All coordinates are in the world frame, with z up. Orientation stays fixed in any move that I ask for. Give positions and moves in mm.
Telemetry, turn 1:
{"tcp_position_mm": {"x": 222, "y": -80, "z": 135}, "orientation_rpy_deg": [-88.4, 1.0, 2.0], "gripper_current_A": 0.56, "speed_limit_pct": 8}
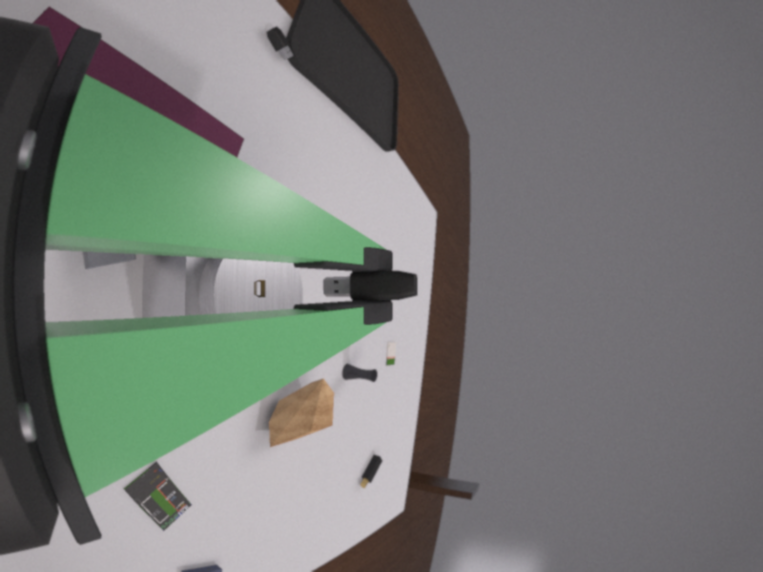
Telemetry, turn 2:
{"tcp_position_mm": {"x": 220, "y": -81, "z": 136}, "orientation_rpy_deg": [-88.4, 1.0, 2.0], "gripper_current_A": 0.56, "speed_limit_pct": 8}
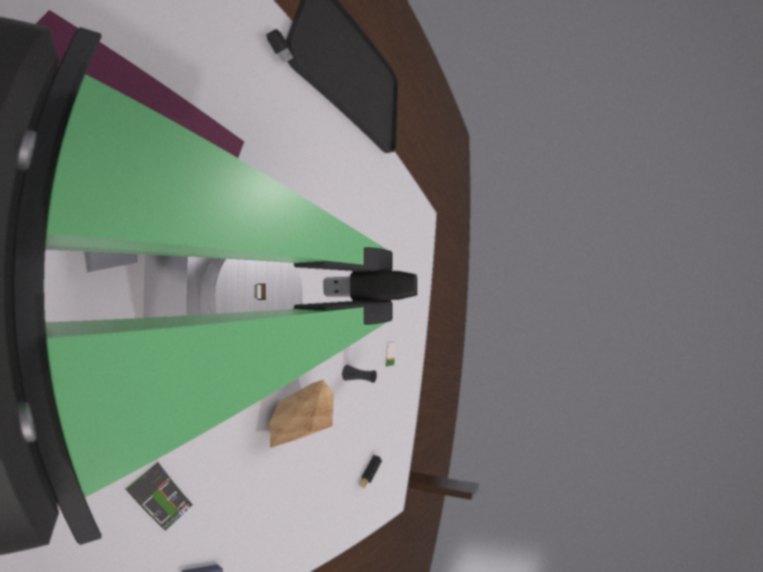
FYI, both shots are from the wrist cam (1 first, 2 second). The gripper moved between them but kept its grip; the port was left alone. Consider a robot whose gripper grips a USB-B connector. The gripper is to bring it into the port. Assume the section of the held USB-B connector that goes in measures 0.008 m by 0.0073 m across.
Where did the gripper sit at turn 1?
{"x": 222, "y": -80, "z": 135}
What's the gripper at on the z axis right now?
136 mm
